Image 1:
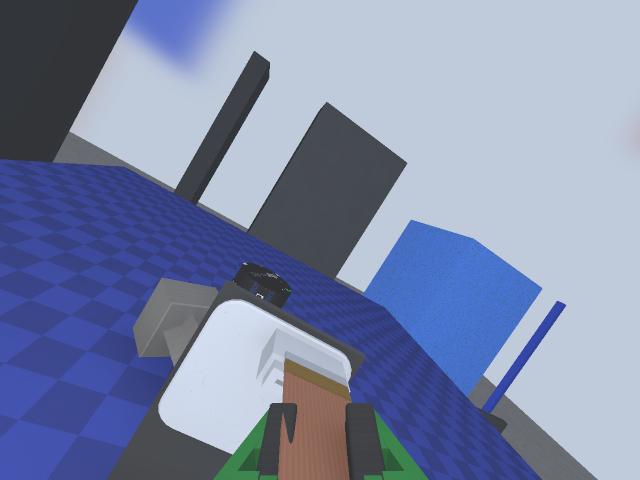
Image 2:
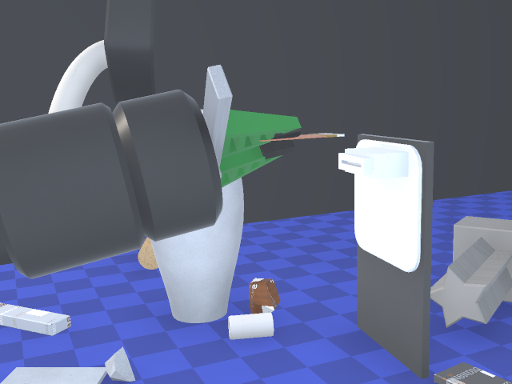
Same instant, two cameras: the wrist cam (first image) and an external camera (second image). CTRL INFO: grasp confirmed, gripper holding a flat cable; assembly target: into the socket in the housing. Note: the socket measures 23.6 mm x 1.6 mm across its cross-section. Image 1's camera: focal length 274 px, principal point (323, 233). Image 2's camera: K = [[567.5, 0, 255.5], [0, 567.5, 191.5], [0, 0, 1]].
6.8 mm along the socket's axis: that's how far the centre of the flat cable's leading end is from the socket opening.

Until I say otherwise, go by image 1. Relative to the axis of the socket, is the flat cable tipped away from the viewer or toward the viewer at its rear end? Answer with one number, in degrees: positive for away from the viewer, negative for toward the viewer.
1

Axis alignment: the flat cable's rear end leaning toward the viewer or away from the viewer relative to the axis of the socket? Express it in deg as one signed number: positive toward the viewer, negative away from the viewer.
-1

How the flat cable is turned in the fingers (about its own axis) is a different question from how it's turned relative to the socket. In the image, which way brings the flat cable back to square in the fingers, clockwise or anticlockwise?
anticlockwise

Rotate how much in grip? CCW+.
+31°

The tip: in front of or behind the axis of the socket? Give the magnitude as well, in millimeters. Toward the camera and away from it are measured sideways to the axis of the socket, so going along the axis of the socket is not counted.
in front, 15.6 mm

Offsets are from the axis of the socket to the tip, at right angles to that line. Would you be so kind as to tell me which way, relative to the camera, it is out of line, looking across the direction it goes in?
Toward the camera

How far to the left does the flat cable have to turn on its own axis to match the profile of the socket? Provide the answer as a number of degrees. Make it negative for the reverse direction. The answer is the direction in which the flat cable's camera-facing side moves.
-1
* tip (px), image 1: (315, 366)
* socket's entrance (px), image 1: (304, 395)
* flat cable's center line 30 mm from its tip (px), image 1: (325, 450)
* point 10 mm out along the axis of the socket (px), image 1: (305, 417)
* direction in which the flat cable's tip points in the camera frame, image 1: [-0.10, -0.16, 0.98]
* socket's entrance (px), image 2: (350, 163)
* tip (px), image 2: (334, 134)
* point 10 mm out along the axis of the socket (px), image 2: (333, 164)
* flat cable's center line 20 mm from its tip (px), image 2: (299, 136)
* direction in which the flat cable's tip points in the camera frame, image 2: [0.95, -0.09, 0.29]
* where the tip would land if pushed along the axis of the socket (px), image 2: (346, 133)
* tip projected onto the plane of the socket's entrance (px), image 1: (314, 354)
